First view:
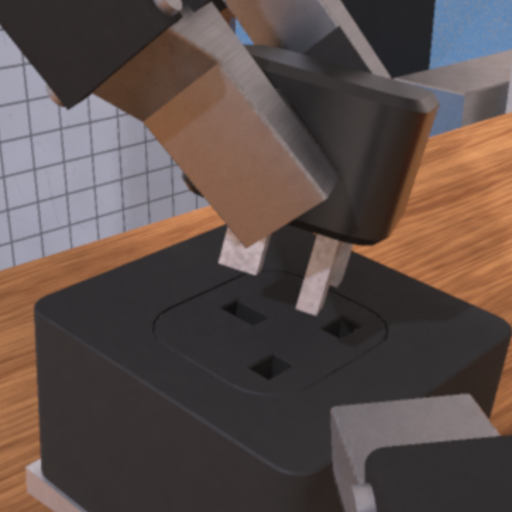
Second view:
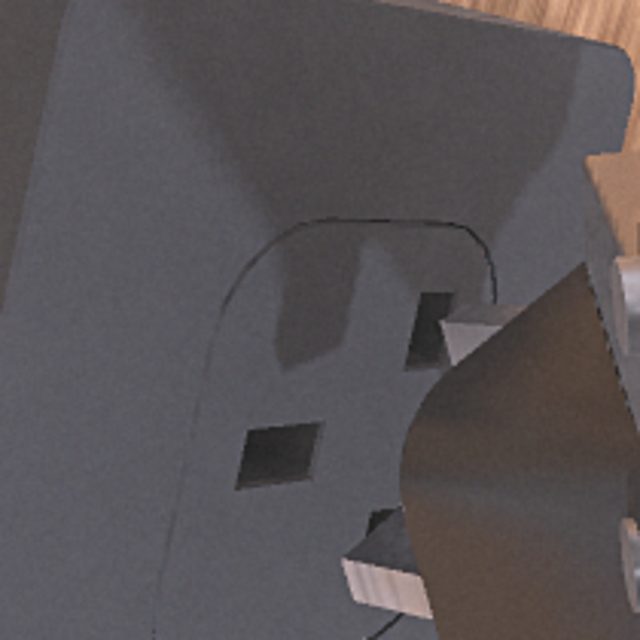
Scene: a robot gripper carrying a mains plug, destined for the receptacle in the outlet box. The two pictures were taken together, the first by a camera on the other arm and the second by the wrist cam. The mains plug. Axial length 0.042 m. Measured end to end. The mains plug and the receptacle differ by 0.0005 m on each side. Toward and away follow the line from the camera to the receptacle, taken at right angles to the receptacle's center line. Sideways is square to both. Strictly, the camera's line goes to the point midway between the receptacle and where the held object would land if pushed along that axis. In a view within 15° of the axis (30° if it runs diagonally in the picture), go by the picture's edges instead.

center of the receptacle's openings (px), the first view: [271, 326]
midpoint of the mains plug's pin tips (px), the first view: [274, 281]
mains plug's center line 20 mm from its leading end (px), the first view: [301, 184]
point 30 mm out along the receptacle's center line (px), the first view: [286, 191]
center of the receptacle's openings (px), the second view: [339, 446]
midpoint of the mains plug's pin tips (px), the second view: [426, 504]
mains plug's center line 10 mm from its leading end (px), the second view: [516, 520]
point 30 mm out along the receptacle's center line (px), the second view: [597, 585]
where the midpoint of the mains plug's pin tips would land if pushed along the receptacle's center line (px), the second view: [339, 457]
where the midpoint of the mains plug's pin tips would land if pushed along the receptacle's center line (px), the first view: [269, 328]

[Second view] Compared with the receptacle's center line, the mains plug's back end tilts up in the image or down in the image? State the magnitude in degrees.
14° up

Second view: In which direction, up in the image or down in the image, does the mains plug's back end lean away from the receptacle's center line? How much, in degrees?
14° up

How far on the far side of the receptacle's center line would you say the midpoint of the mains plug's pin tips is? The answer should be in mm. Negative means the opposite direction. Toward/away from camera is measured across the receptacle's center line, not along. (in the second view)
1

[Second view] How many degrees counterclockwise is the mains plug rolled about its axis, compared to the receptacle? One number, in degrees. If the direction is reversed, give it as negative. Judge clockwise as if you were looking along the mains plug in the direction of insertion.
25

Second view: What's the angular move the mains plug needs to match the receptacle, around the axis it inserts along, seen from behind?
25 degrees clockwise

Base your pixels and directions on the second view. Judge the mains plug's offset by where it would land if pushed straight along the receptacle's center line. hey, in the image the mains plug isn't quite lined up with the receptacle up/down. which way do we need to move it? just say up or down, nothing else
up

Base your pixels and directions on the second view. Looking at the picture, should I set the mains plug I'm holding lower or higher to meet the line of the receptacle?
higher
